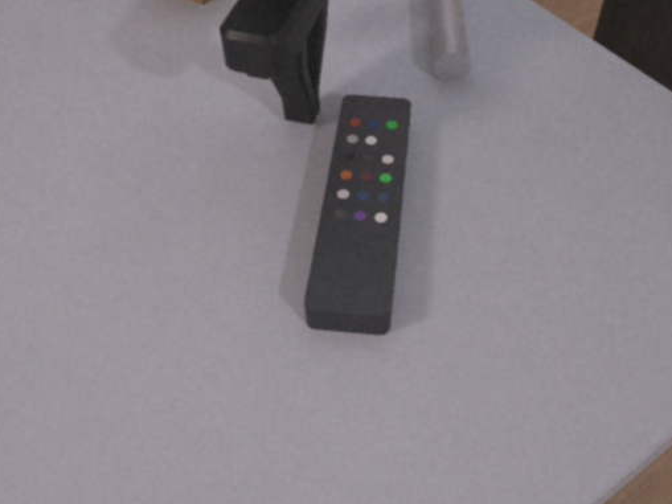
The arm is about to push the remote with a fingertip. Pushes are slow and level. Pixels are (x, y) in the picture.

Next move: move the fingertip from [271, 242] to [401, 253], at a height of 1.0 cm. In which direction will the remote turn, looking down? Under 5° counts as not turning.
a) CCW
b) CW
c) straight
a
